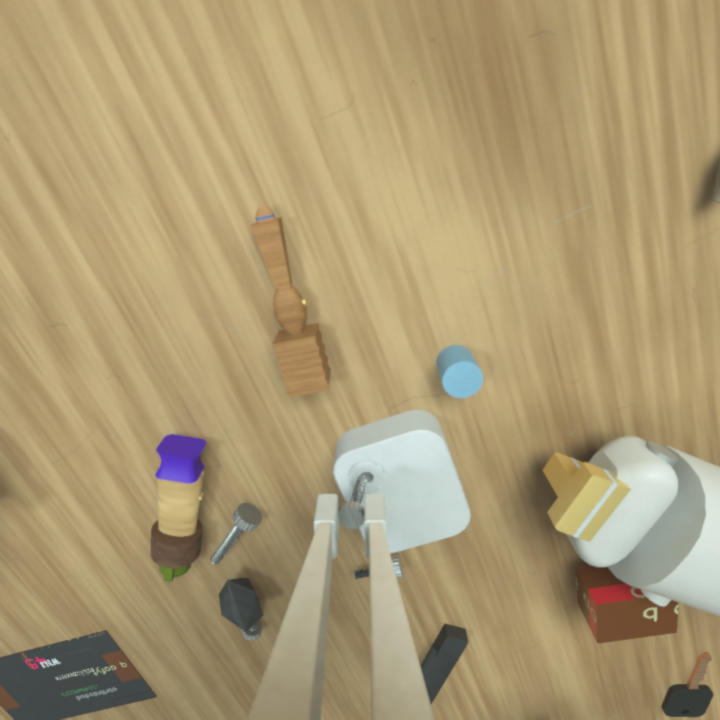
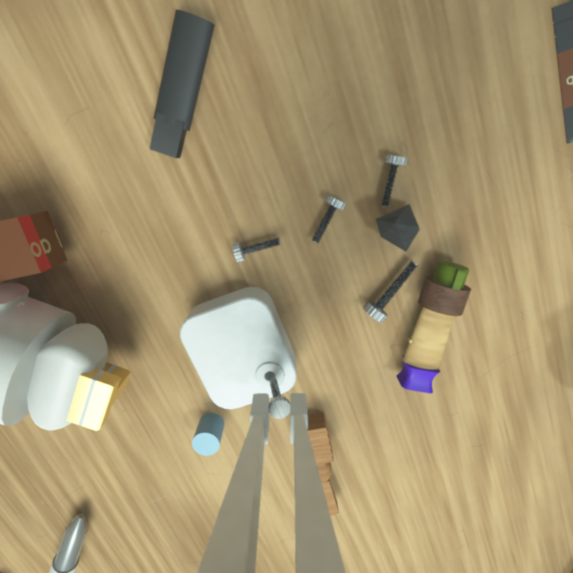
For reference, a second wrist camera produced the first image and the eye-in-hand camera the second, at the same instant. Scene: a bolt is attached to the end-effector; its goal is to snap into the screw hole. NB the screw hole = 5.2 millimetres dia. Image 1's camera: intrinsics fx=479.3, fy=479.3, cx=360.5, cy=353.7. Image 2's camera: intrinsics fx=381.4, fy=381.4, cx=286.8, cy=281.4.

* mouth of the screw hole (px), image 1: (366, 478)
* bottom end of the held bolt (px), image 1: (362, 479)
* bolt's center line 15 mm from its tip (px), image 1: (354, 505)
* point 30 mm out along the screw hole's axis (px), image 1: (367, 534)
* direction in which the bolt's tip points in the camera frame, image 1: [0.19, -0.36, 0.91]
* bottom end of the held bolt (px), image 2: (273, 381)
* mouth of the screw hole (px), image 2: (269, 376)
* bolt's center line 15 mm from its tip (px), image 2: (277, 400)
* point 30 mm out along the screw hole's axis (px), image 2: (266, 416)
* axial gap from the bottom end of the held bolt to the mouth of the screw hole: 2.5 mm
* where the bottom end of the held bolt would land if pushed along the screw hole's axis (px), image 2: (273, 378)
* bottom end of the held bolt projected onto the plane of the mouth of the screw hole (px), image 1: (362, 475)
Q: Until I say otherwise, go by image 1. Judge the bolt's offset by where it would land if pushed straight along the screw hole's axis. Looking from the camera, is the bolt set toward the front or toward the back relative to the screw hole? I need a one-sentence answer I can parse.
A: It is set toward the front.
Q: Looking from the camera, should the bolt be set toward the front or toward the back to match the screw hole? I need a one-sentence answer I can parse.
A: It should be set toward the back.
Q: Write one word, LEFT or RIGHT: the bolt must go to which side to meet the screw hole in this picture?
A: RIGHT
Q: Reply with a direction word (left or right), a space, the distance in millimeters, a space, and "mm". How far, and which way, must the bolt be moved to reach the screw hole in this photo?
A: right 1.7 mm
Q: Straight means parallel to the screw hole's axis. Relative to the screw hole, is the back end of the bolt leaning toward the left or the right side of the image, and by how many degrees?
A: Toward the left side, 10 degrees
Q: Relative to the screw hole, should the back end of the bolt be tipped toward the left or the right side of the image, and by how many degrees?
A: Toward the right side, 10 degrees
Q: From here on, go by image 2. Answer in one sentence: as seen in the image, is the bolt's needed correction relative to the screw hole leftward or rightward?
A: Its needed correction is leftward.
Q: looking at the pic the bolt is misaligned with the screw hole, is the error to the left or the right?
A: to the right
